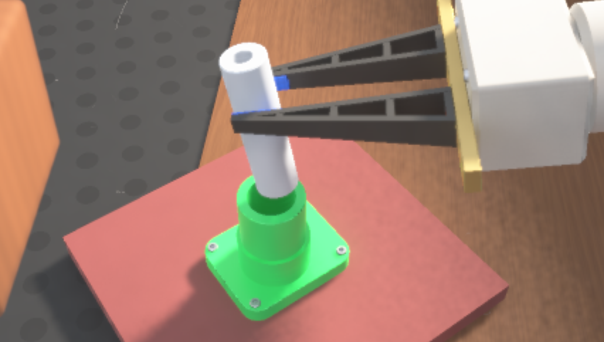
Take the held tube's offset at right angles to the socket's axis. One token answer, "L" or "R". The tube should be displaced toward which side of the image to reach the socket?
L
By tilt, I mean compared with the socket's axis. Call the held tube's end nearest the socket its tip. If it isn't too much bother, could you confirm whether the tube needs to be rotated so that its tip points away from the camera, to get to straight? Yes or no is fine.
Yes
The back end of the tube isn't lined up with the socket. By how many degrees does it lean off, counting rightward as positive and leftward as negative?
-9°
